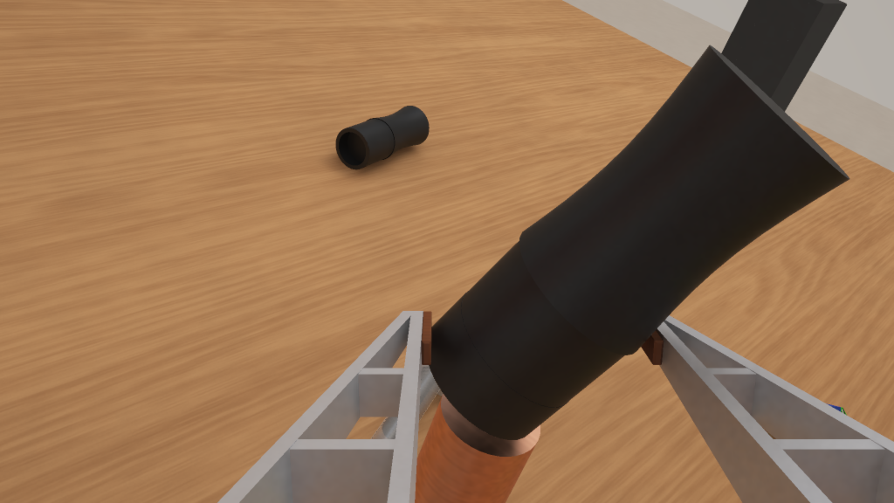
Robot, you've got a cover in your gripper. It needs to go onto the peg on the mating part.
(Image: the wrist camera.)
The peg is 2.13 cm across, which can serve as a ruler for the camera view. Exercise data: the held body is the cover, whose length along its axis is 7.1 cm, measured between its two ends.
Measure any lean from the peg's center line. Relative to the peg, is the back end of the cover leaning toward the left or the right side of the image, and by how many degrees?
Toward the right side, 21 degrees

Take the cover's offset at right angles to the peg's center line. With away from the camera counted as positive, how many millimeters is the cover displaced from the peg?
-3 mm

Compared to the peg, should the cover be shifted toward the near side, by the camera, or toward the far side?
Toward the far side, 3 mm.

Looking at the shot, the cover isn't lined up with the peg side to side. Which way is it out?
Left
